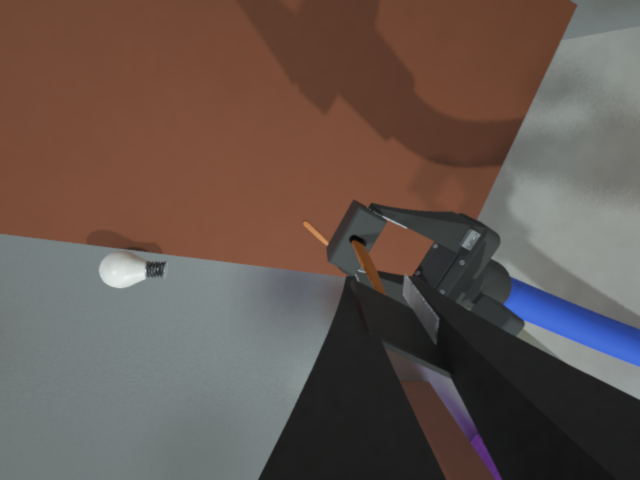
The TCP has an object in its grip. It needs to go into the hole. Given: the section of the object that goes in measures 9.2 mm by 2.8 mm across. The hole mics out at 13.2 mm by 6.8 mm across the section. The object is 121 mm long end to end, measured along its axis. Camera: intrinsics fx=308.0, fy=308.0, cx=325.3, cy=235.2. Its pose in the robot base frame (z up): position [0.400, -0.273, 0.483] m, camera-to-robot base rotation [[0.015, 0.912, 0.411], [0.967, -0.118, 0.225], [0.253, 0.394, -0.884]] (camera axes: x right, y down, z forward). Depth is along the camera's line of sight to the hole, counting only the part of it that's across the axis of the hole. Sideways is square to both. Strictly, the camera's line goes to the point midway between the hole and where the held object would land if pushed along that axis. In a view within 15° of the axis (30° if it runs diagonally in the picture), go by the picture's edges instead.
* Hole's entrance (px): (357, 241)
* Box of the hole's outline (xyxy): [349, 234, 366, 248]
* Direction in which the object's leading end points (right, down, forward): [-0.03, -0.25, 0.97]
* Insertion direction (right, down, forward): [-0.03, -0.25, 0.97]
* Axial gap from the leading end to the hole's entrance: 6.3 mm
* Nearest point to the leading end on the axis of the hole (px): (359, 244)
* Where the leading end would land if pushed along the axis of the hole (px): (356, 240)
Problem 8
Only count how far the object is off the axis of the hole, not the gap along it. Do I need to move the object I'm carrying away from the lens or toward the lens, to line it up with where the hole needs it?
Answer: I need to move it away from the lens.
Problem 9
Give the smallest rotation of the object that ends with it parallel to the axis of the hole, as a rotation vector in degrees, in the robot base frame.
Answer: [0, 0, 0]
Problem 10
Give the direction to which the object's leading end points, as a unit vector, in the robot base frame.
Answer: [0.17, 0.22, -0.96]
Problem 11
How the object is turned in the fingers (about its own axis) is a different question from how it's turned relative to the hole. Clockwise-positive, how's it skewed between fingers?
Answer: +28°
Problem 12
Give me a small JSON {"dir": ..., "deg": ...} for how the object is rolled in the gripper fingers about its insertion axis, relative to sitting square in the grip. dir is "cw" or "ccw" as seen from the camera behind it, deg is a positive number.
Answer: {"dir": "cw", "deg": 28}
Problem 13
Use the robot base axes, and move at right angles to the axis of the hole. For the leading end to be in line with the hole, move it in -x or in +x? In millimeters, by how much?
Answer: 0.8 mm +x
